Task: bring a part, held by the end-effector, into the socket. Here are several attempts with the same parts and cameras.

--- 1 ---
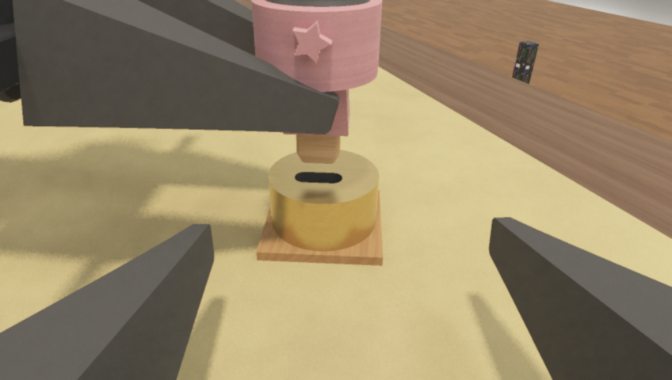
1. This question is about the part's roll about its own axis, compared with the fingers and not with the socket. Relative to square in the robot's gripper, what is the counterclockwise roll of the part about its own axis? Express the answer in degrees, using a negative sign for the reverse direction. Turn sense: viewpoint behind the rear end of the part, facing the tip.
0

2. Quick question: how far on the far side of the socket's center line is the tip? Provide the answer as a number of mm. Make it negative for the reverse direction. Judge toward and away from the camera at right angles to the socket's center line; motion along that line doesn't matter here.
0.0

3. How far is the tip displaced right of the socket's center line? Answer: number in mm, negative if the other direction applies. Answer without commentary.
0.0

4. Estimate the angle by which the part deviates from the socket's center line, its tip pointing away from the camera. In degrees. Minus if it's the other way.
0

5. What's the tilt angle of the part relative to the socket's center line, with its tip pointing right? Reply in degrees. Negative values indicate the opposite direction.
0
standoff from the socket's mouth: 7.6 mm

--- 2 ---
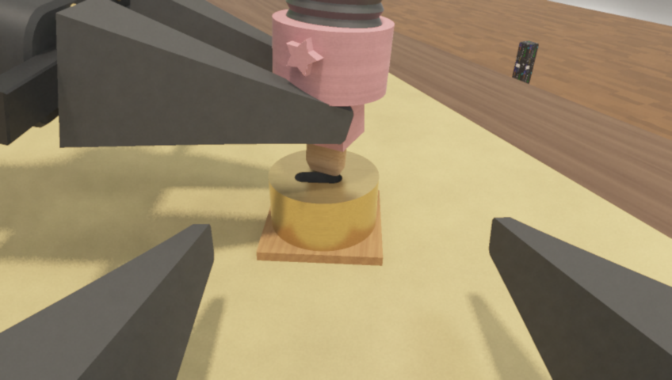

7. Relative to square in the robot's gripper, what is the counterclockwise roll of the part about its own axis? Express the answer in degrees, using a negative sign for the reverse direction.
-26

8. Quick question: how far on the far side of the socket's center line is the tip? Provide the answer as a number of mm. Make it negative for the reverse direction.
5.1

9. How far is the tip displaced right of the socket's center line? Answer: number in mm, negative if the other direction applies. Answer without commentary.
2.5

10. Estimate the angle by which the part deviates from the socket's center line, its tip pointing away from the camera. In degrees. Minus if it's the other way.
-1

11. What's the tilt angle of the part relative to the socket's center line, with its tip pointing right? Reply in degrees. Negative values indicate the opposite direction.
-3
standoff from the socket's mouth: 0.4 mm

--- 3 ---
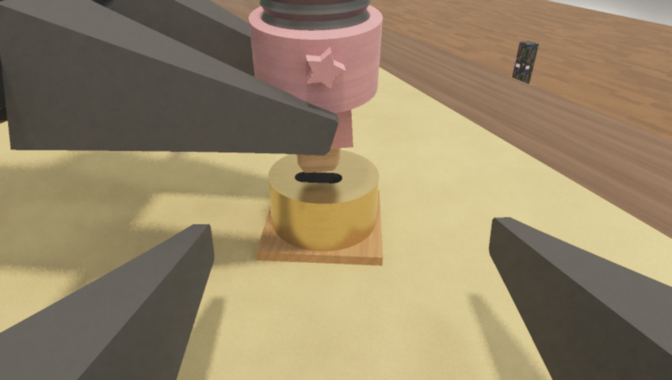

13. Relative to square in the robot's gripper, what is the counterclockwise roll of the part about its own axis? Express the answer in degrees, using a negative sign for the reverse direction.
11

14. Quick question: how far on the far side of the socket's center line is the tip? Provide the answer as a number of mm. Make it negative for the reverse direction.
0.1

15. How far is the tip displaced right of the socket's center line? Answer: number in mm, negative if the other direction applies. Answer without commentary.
0.2

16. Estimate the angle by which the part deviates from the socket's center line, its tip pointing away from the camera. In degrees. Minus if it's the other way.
6

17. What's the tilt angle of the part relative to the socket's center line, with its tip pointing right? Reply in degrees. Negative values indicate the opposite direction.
1
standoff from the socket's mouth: 4.2 mm
